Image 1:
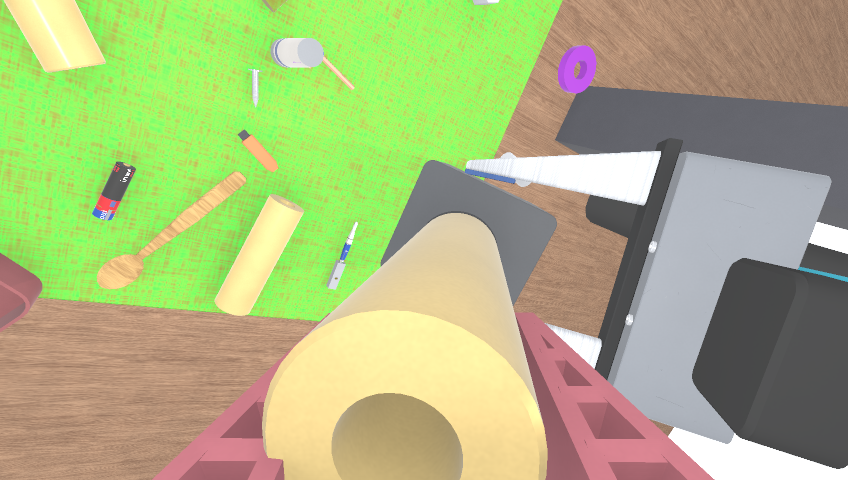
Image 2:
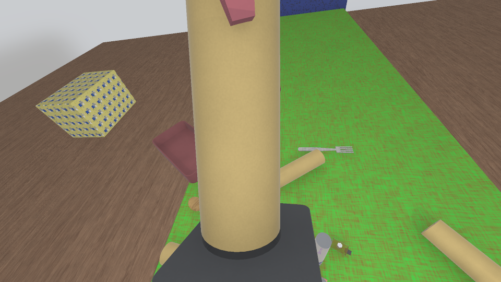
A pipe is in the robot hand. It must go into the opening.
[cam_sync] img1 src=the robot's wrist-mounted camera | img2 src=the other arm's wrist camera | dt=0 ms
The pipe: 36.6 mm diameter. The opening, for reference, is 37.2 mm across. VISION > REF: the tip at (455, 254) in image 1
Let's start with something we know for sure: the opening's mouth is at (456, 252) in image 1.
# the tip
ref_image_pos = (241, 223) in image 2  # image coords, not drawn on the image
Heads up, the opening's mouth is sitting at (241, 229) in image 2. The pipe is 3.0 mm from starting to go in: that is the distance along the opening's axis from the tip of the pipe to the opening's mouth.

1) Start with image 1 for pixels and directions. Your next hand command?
It's lined up and straight, so slide it straight in.

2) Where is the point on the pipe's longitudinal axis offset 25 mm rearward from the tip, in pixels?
(451, 267)

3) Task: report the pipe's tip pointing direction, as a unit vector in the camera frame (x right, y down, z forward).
[0.14, -0.16, 0.98]

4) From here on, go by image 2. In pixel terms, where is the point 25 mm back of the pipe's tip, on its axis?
(239, 172)

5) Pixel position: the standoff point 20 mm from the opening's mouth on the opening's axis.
(240, 189)

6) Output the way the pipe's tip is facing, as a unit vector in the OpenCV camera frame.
[0.02, 0.99, 0.14]

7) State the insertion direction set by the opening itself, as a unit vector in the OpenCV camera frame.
[0.03, 0.99, 0.14]

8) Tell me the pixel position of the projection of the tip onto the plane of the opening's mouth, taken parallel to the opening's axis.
(241, 229)

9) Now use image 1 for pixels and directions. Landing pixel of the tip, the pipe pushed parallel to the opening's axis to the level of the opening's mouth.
(456, 252)
